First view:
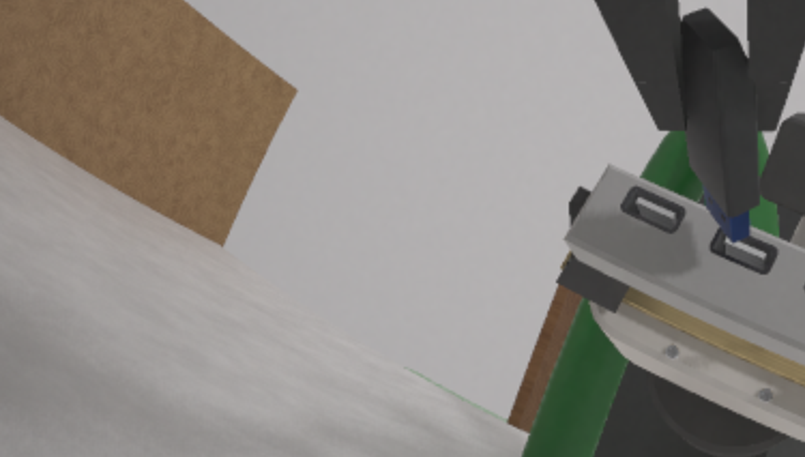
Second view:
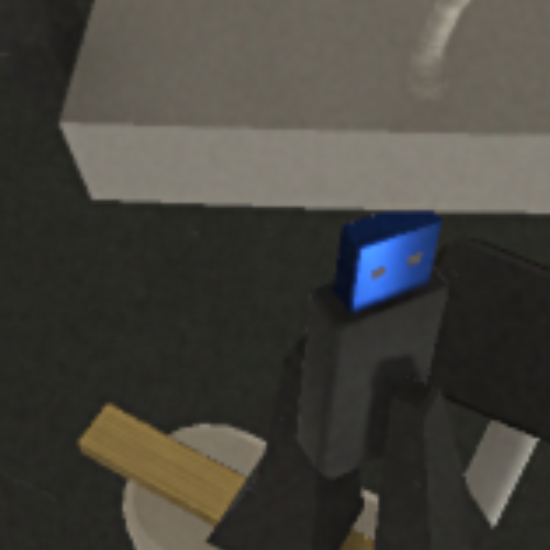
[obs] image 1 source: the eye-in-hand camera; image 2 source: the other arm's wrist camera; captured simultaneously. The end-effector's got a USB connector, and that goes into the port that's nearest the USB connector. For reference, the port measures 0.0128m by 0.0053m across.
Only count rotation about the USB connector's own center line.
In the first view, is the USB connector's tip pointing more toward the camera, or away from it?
Away
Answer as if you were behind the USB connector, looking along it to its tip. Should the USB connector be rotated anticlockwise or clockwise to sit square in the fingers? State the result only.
Clockwise
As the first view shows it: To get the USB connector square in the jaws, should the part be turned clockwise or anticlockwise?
Clockwise
